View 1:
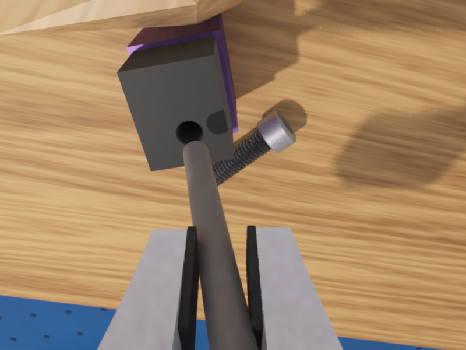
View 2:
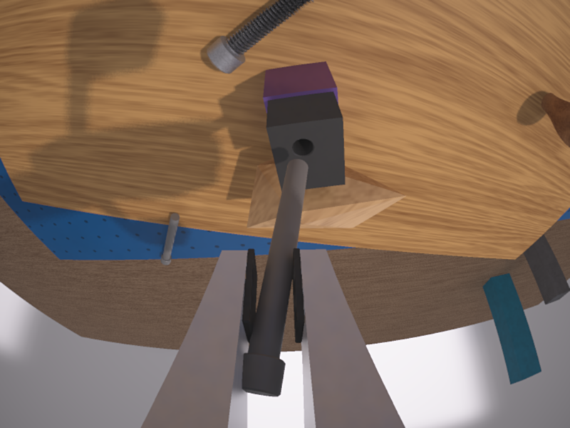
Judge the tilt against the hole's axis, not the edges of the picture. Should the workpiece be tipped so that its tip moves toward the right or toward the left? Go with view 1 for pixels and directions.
Its tip should move toward the right.
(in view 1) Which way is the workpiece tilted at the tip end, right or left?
Left
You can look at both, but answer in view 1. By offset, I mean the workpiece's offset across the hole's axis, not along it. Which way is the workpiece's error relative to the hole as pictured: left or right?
Right
